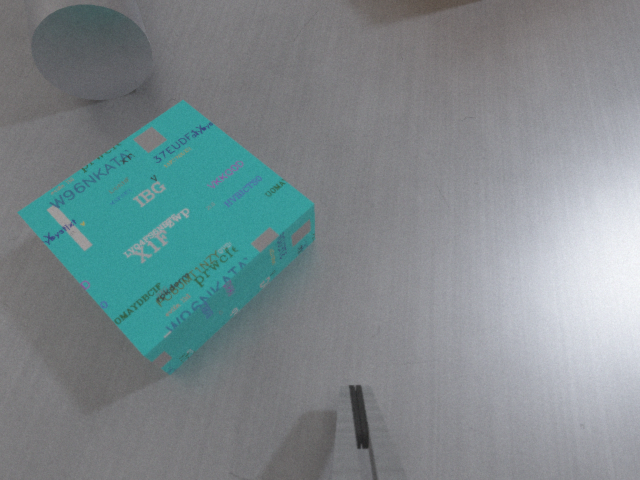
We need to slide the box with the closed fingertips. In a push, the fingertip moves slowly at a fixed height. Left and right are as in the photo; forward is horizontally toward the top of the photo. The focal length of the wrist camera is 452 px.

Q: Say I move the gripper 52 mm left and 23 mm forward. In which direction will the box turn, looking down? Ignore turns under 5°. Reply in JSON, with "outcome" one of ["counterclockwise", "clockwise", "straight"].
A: {"outcome": "clockwise"}

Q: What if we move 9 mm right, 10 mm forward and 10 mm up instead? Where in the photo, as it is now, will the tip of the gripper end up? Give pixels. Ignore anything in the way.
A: (390, 344)

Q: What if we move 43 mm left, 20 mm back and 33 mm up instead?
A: (143, 469)
